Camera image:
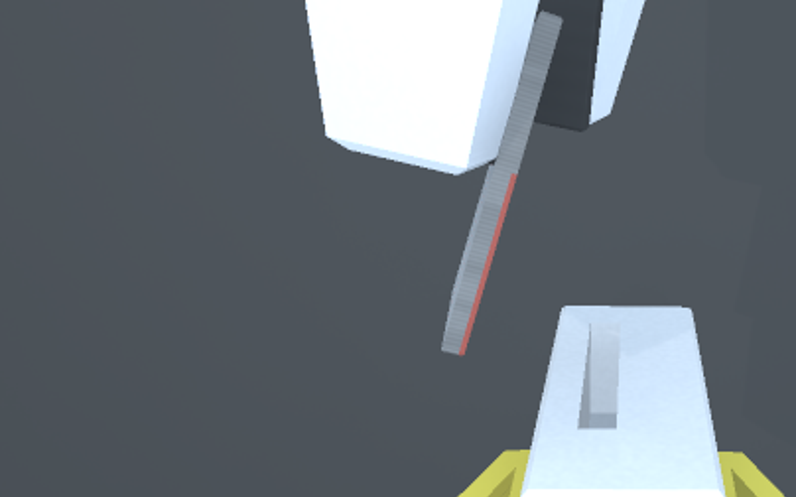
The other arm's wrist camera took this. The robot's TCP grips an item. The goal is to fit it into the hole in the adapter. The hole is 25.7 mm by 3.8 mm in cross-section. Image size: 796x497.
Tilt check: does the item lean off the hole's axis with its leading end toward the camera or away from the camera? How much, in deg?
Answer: Toward, 8.8°
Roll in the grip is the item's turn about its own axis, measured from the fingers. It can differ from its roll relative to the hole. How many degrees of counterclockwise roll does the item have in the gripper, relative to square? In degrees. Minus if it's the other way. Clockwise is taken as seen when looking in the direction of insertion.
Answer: 26.5
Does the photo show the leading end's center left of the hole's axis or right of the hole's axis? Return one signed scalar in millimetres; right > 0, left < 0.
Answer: -15.4
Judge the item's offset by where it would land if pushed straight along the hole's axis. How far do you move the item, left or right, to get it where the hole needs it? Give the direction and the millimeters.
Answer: 15.4 mm right
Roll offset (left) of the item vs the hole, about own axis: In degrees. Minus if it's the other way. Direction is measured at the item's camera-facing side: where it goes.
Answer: -8.6
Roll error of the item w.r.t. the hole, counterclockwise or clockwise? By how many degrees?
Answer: Counterclockwise, 8.6°
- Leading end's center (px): (457, 320)
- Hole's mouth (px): (601, 368)
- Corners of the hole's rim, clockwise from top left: (590, 322), (620, 322), (616, 429), (577, 429)
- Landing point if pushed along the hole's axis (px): (459, 377)
